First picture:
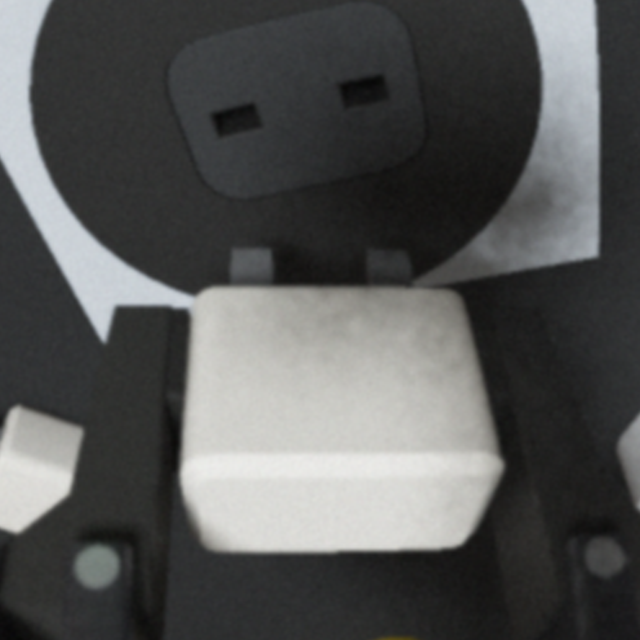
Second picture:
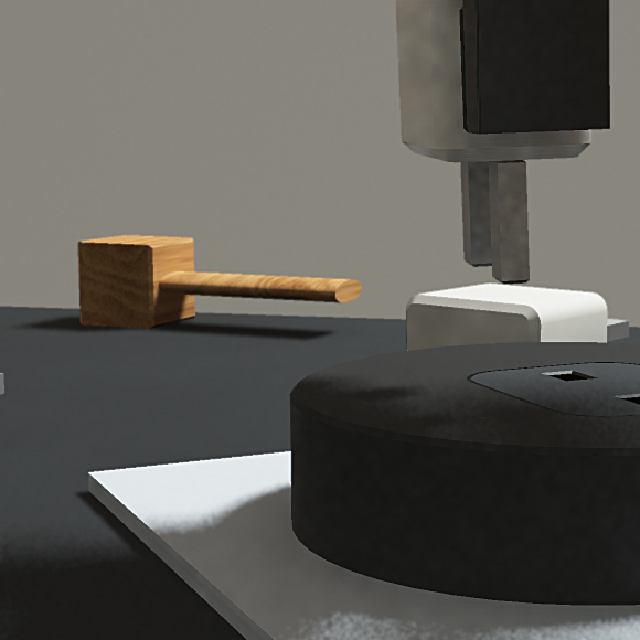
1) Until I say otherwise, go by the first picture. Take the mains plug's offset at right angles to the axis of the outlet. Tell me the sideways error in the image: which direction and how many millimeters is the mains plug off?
Right, 0.7 mm
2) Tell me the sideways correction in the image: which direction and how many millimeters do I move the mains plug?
Left, 0.7 mm
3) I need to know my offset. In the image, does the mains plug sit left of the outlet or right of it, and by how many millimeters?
Right of it, 0.7 mm
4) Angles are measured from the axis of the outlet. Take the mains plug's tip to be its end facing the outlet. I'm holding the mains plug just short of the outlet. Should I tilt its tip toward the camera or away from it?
Away from the camera.
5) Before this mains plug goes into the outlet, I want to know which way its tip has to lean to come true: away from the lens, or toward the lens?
Away from the lens
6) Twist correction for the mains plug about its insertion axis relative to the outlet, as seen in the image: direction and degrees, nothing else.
counterclockwise 16°
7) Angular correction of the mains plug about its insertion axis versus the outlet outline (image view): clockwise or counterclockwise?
counterclockwise
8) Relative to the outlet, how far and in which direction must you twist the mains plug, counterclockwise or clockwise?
Twist it 16° counterclockwise.
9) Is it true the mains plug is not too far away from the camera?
No
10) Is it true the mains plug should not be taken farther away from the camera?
Yes
